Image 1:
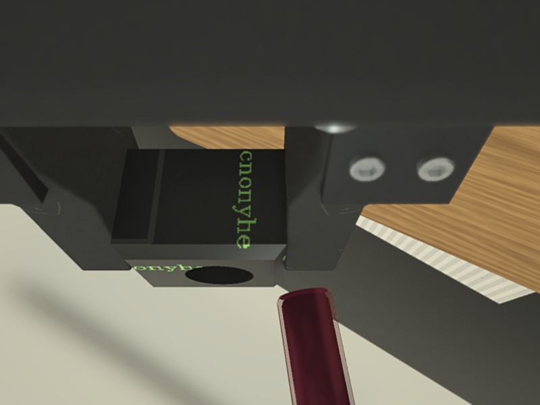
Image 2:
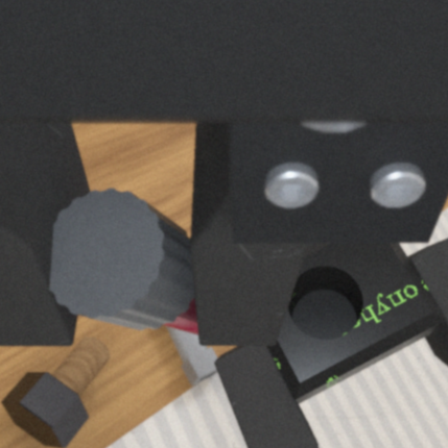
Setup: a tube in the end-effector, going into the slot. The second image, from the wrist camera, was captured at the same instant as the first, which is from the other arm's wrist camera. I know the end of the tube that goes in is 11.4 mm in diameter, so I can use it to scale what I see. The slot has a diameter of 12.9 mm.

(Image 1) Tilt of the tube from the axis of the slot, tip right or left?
Left
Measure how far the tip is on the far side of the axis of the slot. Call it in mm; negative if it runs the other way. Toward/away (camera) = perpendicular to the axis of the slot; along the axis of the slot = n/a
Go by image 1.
7
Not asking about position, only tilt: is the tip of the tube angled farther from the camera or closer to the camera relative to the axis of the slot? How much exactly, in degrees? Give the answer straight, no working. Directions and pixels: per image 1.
Closer, 1°
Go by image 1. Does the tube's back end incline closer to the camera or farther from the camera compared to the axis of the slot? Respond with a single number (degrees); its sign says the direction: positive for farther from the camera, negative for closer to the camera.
1
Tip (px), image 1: (303, 294)
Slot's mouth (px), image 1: (219, 275)
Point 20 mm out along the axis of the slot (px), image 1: (213, 393)
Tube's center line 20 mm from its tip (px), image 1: (323, 402)
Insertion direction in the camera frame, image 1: [0.00, -0.90, 0.43]
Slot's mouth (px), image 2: (325, 302)
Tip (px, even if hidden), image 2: (220, 306)
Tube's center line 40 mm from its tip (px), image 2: (118, 259)
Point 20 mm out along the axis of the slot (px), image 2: (326, 274)
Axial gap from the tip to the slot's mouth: 2 mm
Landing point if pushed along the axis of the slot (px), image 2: (221, 308)
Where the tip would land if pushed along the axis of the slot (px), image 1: (303, 285)
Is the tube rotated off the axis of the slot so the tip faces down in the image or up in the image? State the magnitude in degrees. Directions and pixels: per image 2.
Up, 3°
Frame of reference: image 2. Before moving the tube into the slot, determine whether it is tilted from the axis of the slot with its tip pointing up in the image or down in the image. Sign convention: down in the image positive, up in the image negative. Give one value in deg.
-3
